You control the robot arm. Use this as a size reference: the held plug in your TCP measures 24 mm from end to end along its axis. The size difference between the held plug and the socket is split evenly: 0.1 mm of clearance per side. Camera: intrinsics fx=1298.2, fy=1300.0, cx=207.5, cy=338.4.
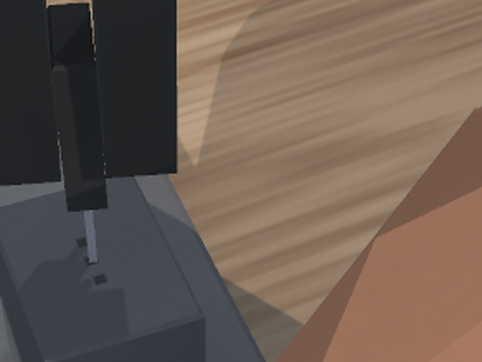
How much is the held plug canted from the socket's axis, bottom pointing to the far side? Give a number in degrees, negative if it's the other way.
-2
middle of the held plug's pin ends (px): (91, 239)
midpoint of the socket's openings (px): (91, 259)
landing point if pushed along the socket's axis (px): (92, 253)
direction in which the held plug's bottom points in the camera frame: [0.00, 0.64, 0.77]
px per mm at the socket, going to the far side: 7.8
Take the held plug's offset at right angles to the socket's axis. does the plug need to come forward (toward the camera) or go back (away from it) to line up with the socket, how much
forward, 0.8 mm
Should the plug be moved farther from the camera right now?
No
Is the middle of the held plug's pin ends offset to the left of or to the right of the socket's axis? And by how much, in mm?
right, 0.2 mm
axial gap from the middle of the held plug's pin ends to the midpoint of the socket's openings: 1.9 mm
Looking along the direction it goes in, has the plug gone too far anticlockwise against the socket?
No
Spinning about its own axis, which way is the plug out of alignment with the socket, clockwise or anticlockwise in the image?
It's out clockwise.
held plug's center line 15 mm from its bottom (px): (78, 116)
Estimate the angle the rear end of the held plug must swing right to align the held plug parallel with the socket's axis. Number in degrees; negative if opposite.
1
